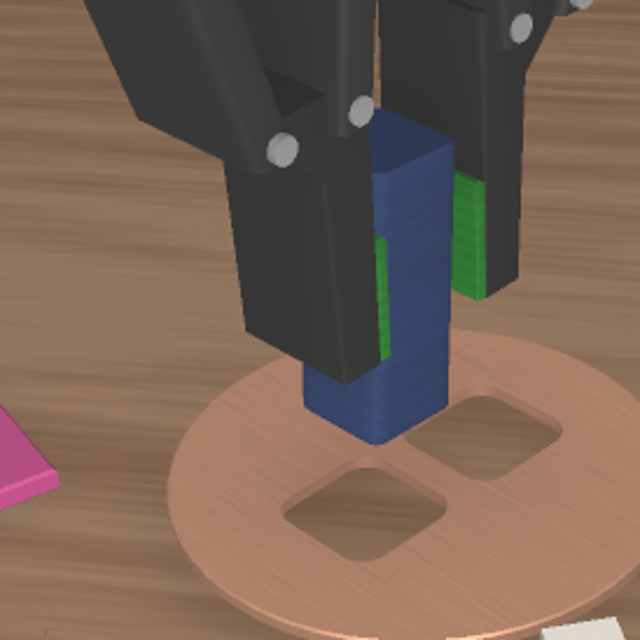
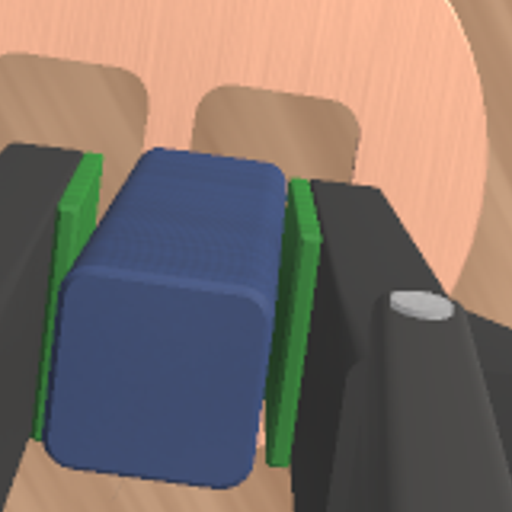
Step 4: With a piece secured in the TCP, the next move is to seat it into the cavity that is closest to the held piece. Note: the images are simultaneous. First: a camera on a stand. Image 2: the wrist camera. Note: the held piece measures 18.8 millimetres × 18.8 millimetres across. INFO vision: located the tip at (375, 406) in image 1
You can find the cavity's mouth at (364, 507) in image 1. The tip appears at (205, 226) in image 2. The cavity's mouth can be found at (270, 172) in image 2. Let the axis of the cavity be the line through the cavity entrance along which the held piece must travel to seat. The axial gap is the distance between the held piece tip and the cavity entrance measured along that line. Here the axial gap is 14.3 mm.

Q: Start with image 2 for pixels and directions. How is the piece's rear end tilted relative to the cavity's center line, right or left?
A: Left

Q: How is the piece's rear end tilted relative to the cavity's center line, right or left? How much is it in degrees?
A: Left, 4 degrees

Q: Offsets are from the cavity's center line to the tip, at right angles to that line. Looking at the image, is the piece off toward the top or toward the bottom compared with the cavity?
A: It's off toward the bottom of the image.

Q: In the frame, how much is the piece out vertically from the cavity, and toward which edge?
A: 3 mm, toward the bottom edge

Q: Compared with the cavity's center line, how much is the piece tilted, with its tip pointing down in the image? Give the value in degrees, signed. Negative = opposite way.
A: 1

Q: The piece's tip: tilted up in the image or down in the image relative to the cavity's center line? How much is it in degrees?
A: Down, 1 degree

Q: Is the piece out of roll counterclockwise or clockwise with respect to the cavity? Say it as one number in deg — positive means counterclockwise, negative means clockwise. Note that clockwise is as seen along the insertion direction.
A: 1

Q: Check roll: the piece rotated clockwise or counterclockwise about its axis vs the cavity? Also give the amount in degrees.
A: Counterclockwise, 1 degree
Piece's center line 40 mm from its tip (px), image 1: (377, 195)
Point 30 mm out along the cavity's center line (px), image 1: (356, 360)
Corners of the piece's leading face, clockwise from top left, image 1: (301, 406), (374, 366), (449, 406), (376, 448)
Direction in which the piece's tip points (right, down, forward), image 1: [-0.01, 0.87, 0.50]
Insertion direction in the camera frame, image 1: [0.03, 0.85, 0.53]
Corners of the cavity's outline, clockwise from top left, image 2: (200, 79), (365, 104), (338, 263), (175, 240)
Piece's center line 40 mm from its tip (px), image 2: (168, 341)
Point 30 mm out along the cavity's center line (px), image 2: (277, 236)
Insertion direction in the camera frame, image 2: [-0.04, -0.15, 0.99]
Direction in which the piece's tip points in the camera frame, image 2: [0.02, -0.14, 0.99]
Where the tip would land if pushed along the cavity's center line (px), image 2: (207, 197)
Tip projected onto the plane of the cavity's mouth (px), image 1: (378, 474)
